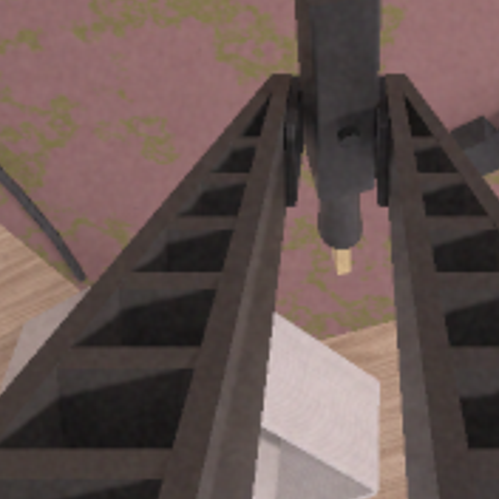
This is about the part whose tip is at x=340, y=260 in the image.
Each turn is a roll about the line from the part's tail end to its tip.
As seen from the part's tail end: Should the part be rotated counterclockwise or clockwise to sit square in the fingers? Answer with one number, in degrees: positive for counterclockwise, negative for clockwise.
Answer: -14.7
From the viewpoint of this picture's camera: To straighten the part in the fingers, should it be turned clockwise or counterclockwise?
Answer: Clockwise
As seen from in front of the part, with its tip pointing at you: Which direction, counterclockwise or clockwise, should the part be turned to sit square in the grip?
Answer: Counterclockwise
